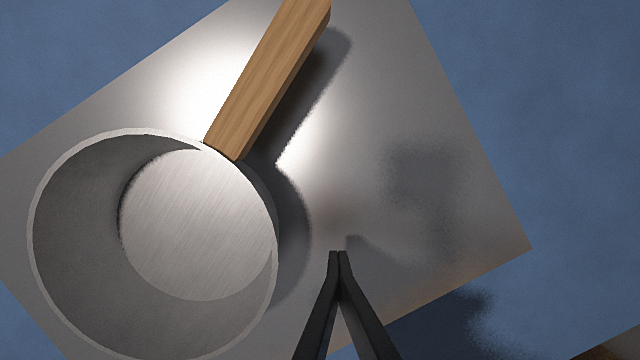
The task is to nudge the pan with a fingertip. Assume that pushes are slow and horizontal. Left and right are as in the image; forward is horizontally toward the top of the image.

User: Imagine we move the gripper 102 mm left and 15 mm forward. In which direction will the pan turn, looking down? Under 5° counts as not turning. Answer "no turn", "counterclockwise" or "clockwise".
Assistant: no turn
